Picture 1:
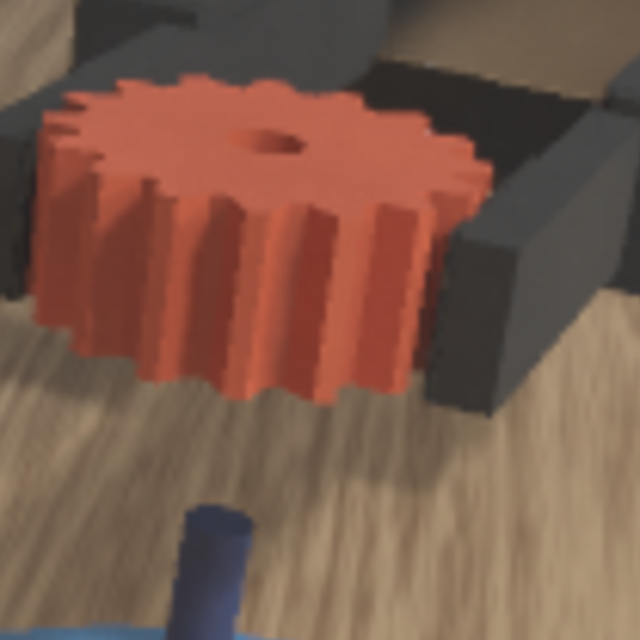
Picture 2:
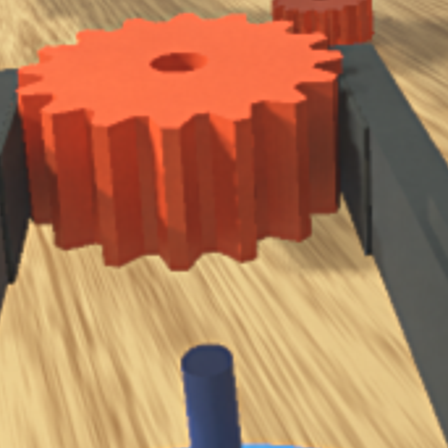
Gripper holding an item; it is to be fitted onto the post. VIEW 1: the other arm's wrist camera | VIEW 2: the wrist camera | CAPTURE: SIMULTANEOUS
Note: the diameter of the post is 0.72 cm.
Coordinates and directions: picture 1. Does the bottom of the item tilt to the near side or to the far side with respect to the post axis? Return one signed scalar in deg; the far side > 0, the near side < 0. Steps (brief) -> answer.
If it were straight, the item would be seen about 69° from end-on
It's seen about 70° from end-on
Its upper end leans 70 - 69 = 1° to the far side, so its bottom points to the near side
=> -1

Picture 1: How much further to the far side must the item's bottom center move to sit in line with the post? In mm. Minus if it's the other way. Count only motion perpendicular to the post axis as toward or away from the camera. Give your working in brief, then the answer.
Picture 1: bottom at [243, 317], post at [219, 520]
Picture 2: bottom at [187, 186], post at [206, 359]
Let g be the gap along the axis, d the offset away from picture 1's camera, and s the offset to the right in picture 1
s ≈ -1.0 mm
In picture 1 it looks 19.8 mm out along the axis: 0.9 g + 0.43 d = 19.8
In picture 2 it looks 21.6 mm out along the axis: 0.82 g - 0.55 d - 0.16 s = 21.6
Solving: g = 23.7 mm, d = -3.6 mm
=> 3.6

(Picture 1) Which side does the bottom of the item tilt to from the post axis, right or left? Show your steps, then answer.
Bottom at [243, 317]
10 mm back along its center line: [256, 219]
If it were straight, that would be at [260, 220]
The difference has a component of 3.8 px left
At about 10.52 px/mm, that's 3.8 / 10.52 = 0.4 mm
Its upper end leans asin(0.4 / 10) = 2° that way, so its bottom points right
=> right
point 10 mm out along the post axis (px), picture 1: [234, 432]
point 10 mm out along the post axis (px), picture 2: [199, 293]
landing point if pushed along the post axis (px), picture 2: [204, 343]
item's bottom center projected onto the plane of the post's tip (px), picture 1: [207, 534]

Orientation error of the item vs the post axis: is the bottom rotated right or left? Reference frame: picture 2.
left

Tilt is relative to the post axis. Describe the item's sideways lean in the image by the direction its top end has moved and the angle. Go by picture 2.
Right, 2°
